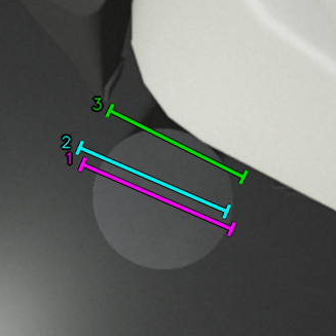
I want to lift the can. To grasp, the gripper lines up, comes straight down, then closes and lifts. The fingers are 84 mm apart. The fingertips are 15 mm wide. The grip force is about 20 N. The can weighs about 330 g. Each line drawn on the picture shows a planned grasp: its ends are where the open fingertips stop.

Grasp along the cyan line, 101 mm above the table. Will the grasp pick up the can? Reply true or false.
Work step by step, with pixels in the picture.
Open fingertips: (79, 147) and (226, 211)
Way in: clear.
The fingers overlap it by 21 mm from their tips.
Width at the pads: 66 mm
Once gripped, the pads press on it head-on.
Weight: about 330 g
Center of mass: (146, 194), 8 mm horizontally from the middle of where it's gripped
The pads can hold that.
Answer: true
